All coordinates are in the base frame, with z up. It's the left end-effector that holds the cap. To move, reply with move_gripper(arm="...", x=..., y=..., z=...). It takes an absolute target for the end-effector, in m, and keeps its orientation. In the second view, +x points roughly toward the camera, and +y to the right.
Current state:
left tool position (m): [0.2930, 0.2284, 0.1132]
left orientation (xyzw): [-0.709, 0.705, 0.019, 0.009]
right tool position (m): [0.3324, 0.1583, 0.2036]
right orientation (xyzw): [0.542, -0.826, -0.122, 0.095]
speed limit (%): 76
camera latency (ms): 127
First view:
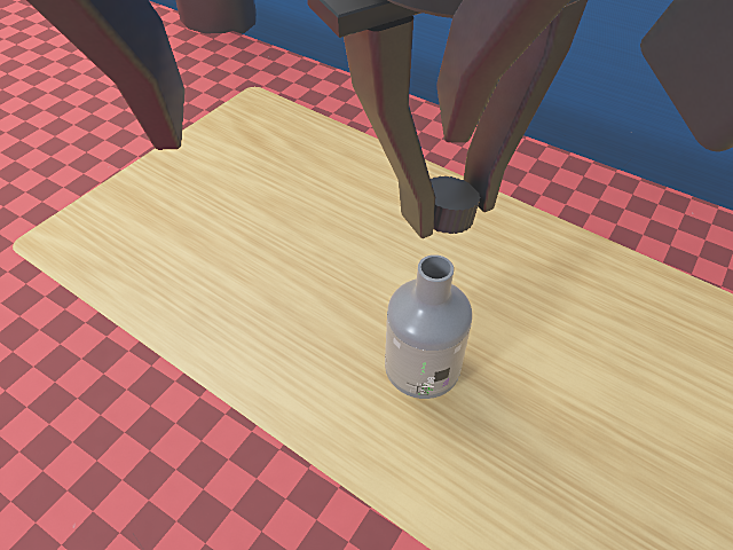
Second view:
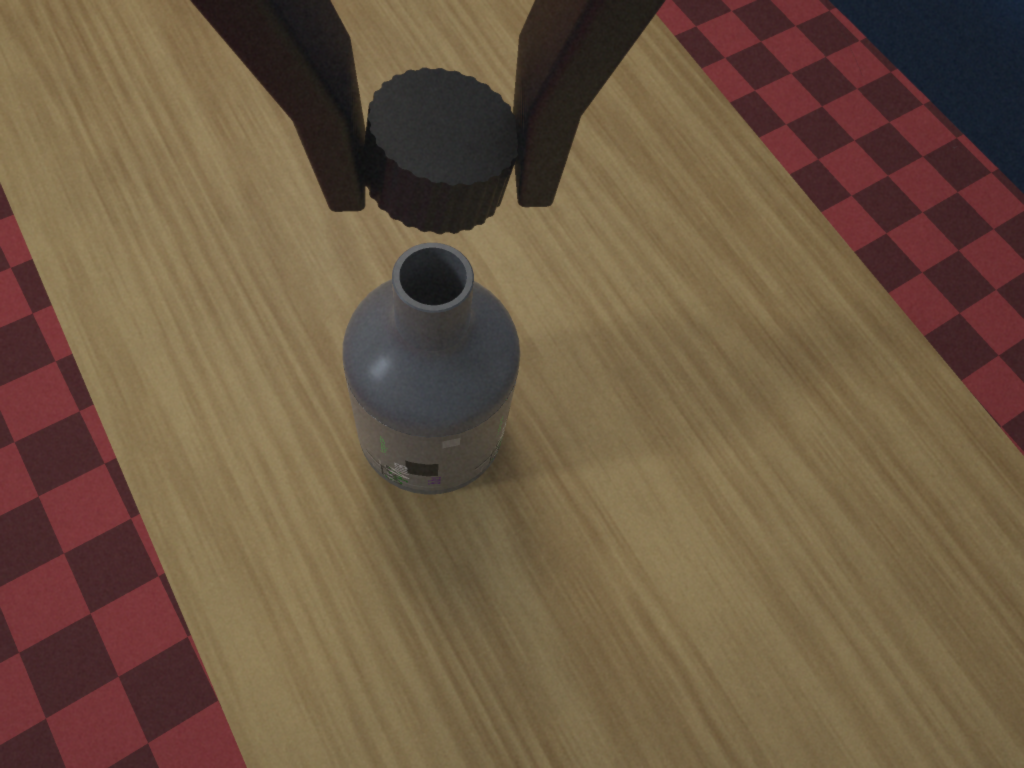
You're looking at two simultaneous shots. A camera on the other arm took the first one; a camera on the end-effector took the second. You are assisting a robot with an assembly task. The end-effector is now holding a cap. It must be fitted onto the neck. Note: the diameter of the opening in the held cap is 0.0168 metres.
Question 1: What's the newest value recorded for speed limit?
76%

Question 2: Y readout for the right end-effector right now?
0.1583 m

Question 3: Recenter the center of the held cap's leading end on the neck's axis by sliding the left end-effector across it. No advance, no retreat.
move_gripper(arm="left", x=0.2914, y=0.2285, z=0.1132)
